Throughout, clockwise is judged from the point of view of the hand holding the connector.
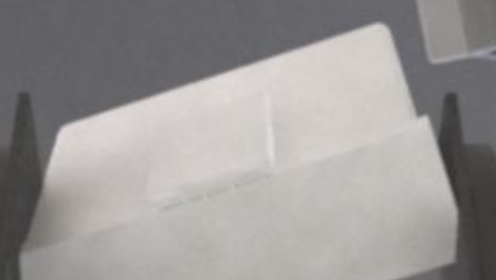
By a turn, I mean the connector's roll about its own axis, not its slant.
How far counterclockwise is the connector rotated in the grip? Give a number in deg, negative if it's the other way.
19.0
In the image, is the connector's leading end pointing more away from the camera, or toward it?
away
